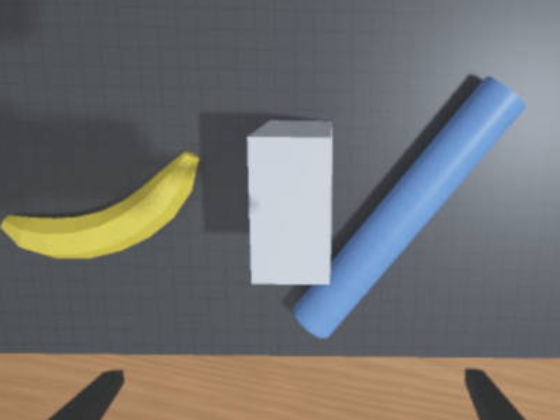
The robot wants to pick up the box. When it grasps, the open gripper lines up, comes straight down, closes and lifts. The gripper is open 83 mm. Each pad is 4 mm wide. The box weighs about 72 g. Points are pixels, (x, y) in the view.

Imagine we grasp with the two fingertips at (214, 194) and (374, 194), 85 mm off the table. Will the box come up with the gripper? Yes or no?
Yes
